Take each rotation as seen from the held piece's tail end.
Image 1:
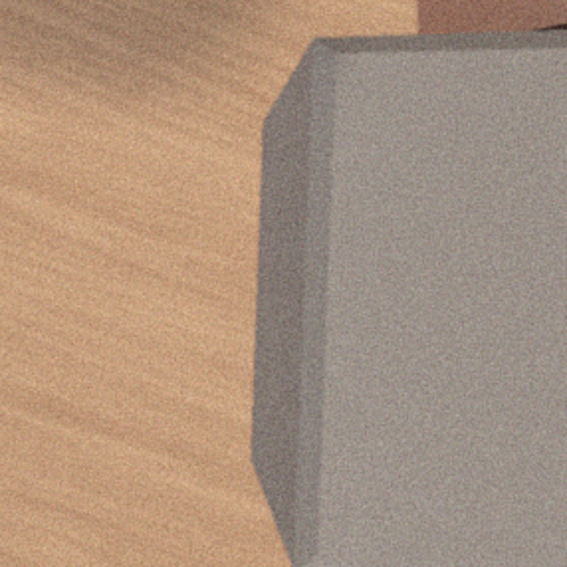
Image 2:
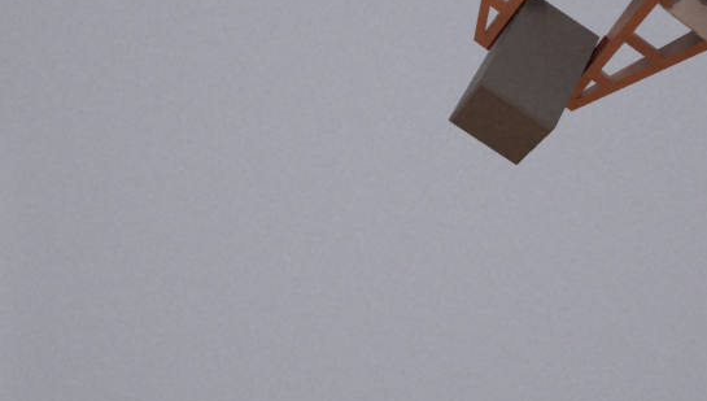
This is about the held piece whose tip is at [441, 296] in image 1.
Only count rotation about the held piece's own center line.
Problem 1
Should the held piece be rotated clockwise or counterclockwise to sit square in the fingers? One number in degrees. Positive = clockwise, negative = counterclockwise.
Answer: -2
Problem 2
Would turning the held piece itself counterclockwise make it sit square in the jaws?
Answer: yes
